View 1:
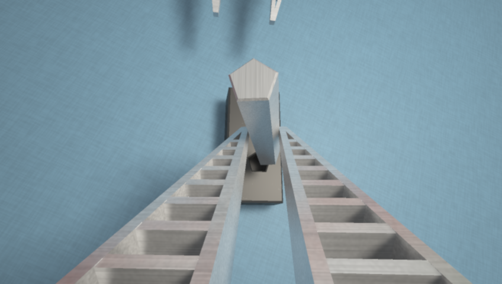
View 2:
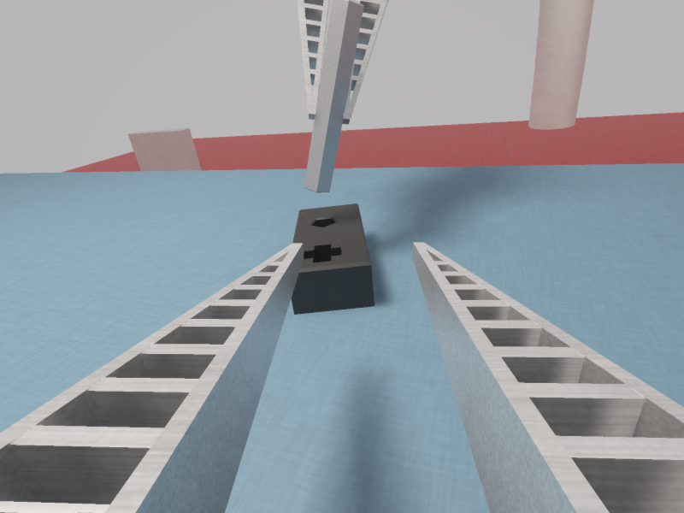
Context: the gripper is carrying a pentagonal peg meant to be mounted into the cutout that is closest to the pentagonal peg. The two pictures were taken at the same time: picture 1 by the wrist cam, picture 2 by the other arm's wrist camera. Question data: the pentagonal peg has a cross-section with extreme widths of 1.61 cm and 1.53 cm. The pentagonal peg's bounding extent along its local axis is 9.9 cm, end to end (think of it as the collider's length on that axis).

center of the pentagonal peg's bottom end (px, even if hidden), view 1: [267, 154]
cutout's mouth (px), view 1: [259, 161]
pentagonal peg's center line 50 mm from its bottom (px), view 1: [263, 130]
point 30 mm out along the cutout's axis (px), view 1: [268, 151]
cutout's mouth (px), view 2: [323, 221]
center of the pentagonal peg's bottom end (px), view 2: [316, 189]
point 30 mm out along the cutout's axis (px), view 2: [317, 176]
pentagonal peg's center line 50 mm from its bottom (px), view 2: [331, 104]
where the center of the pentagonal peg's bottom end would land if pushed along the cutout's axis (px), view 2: [321, 222]
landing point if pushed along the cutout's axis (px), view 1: [260, 162]

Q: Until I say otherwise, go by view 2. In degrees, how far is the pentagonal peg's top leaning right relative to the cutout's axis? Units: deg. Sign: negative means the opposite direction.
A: 17

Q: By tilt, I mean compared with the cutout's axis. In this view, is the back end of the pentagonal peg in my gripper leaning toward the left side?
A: No
